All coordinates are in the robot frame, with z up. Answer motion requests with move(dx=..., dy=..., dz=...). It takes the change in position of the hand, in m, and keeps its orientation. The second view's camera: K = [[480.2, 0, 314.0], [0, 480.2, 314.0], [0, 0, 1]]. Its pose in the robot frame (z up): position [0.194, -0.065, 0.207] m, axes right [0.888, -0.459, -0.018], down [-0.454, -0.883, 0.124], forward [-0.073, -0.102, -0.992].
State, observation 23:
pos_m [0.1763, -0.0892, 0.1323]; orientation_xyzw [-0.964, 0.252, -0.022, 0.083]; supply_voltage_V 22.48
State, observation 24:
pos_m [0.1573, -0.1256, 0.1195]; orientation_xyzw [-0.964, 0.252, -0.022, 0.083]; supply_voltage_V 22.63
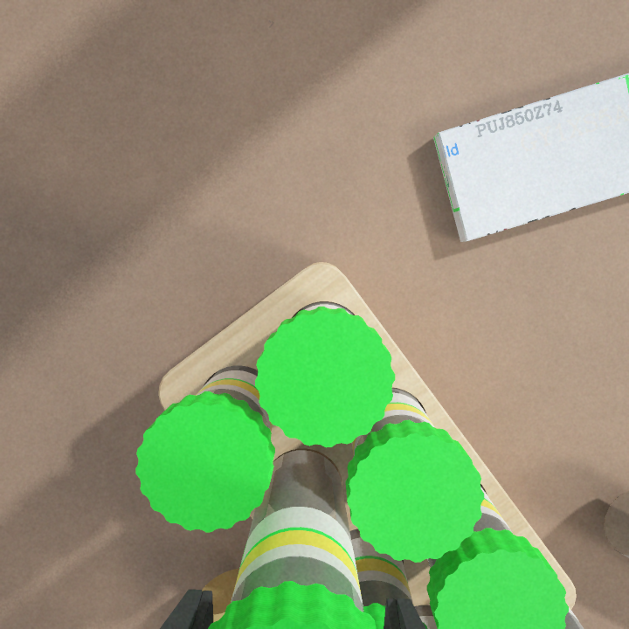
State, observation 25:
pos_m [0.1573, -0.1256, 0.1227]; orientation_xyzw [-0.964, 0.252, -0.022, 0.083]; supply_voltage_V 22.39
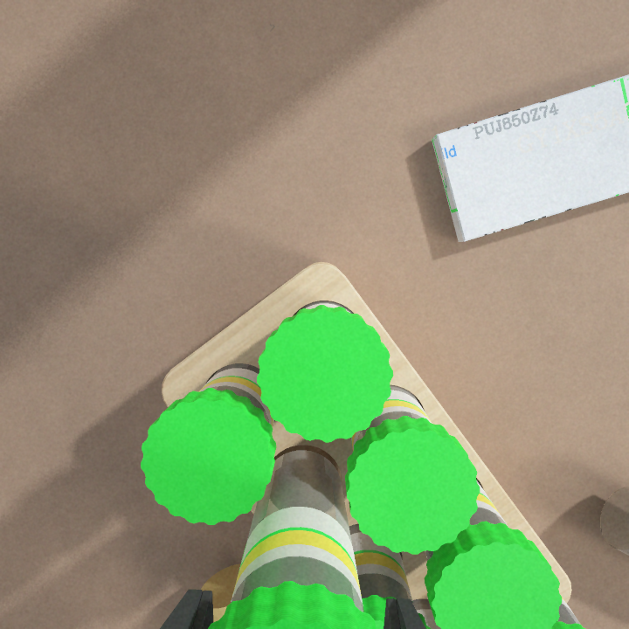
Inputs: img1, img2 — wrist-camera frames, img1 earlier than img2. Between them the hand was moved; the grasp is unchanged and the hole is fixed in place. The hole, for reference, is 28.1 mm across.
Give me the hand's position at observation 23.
[0.1763, -0.0892, 0.1323]
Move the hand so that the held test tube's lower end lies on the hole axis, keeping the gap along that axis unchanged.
move(dx=-0.0018, dy=-0.0035, dz=0.0000)
